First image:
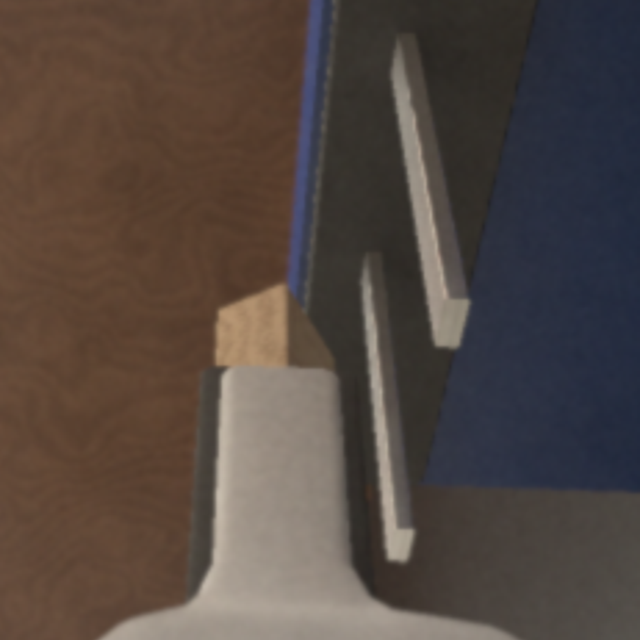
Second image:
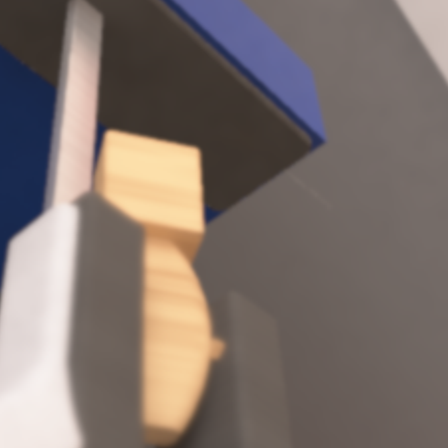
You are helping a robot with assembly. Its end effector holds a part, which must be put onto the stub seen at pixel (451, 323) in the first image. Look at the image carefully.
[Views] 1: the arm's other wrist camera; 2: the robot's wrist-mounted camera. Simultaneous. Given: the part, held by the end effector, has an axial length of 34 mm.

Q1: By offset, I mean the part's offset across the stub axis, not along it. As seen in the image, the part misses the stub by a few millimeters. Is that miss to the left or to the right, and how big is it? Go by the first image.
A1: To the left, 16 mm
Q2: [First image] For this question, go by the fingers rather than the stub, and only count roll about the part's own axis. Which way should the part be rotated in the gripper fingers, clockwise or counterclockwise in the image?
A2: Clockwise
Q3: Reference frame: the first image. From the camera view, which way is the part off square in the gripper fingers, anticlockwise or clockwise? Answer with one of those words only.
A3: anticlockwise
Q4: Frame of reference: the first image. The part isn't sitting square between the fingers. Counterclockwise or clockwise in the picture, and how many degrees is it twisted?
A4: Counterclockwise, 30°
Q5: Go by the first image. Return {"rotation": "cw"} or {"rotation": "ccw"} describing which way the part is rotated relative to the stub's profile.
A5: {"rotation": "ccw"}
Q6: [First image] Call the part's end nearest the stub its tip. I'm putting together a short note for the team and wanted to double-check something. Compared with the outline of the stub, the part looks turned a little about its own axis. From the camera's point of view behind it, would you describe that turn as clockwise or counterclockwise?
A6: Counterclockwise
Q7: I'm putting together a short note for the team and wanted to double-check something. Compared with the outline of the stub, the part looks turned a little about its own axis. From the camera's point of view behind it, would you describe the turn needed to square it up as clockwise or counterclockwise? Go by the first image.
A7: Clockwise
